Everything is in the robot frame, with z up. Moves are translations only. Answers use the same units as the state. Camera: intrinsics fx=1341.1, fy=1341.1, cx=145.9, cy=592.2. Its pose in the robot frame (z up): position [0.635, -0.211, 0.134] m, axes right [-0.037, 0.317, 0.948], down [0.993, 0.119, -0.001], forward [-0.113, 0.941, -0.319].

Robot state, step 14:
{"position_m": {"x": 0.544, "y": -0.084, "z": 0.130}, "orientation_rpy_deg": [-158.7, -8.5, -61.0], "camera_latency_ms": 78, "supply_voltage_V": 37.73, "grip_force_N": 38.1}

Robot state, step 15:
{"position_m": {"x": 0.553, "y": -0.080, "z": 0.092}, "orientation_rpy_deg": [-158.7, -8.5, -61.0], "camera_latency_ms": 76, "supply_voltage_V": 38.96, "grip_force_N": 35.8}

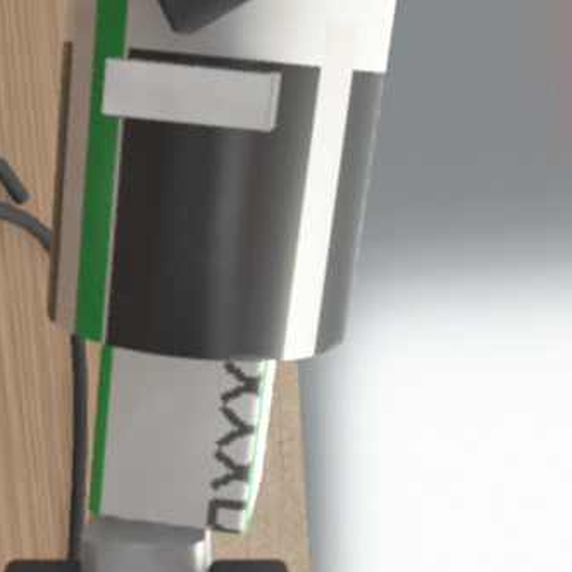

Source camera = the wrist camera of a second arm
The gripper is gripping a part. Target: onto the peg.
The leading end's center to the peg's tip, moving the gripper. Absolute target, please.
{"x": 0.557, "y": -0.085, "z": 0.090}
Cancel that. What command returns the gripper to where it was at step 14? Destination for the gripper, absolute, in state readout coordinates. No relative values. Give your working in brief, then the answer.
Now at {"x": 0.553, "y": -0.080, "z": 0.092}
Move by {"x": -0.009, "y": -0.004, "z": 0.038}
x: 0.553 - 0.009 = 0.544
y: -0.080 - 0.004 = -0.084
z: 0.092 + 0.038 = 0.130
So: {"x": 0.544, "y": -0.084, "z": 0.130}
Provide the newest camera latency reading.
76 ms
